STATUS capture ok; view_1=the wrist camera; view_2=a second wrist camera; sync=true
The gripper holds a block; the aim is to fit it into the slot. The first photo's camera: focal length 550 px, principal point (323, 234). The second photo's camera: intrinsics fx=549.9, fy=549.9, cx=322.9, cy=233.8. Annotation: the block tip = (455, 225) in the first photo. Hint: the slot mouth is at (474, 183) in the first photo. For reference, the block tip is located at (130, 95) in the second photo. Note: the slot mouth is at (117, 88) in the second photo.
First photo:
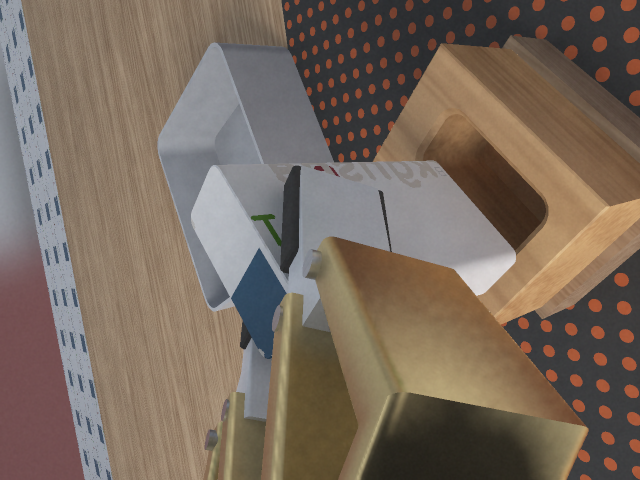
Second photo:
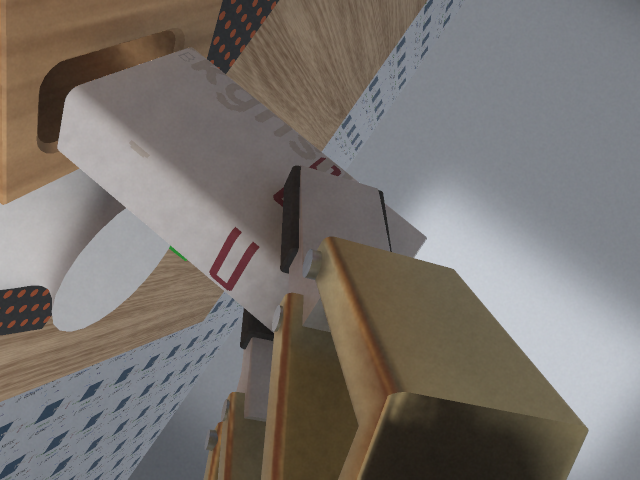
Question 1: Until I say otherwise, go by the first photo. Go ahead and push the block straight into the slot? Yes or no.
No. Swing the block's back end 3° down in the image and 4° farther from the camera, pivoting on its leading end. Move the block 12 mm up in the image. Then push it straight in.

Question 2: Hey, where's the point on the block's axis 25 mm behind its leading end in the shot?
(403, 233)

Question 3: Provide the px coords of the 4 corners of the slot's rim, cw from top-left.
(450, 106), (550, 210), (500, 263), (414, 162)

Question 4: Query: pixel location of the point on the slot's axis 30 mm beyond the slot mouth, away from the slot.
(412, 194)

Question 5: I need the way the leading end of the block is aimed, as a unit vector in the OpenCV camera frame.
[0.75, -0.10, 0.65]

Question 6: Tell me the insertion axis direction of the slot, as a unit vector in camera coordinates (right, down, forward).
[0.78, -0.15, 0.60]

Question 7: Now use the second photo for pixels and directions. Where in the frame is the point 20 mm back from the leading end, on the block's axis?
(189, 144)

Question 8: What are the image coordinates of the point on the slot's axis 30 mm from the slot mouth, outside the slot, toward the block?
(201, 149)

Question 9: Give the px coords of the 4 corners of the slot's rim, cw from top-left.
(46, 71), (183, 30), (167, 99), (42, 153)

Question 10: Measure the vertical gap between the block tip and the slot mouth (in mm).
12

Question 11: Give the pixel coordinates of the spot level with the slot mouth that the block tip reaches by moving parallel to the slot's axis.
(95, 70)

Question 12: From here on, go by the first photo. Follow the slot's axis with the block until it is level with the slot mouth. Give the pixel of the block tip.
(477, 220)
